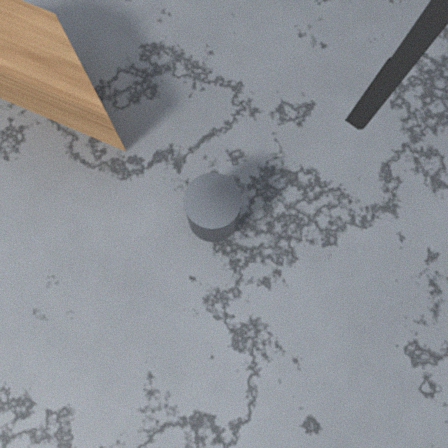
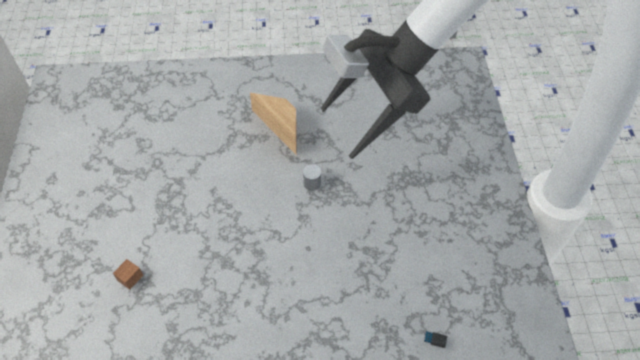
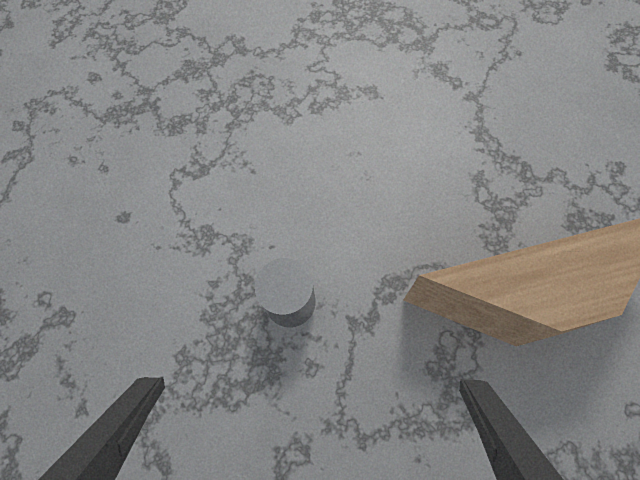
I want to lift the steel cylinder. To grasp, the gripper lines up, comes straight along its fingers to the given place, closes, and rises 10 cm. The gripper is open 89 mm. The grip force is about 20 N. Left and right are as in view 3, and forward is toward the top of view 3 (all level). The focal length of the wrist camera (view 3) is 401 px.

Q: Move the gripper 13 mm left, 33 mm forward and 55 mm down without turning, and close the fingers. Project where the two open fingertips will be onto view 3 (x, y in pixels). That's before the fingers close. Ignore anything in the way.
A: (193, 312) and (385, 313)

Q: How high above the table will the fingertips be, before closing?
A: 27 mm

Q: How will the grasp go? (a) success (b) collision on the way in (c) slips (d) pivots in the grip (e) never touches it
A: c

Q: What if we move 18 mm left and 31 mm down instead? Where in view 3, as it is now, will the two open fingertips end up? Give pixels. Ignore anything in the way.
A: (149, 386) and (385, 389)

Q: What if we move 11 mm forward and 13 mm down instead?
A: (183, 349) and (444, 351)

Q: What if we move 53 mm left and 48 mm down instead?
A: (84, 388) and (295, 390)
